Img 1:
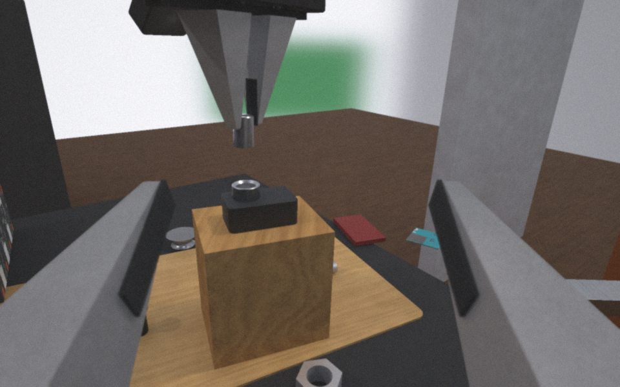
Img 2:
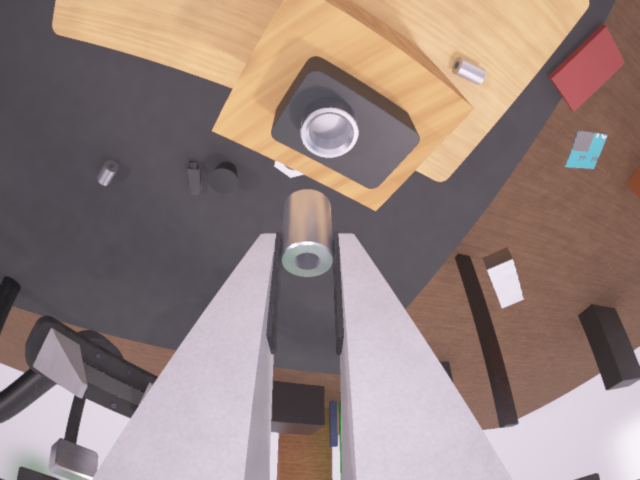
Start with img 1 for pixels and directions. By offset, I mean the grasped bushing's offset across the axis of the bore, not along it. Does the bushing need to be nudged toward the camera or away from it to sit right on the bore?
Away from it
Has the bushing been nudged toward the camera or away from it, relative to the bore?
Toward it
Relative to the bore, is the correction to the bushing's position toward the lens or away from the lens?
Away from the lens
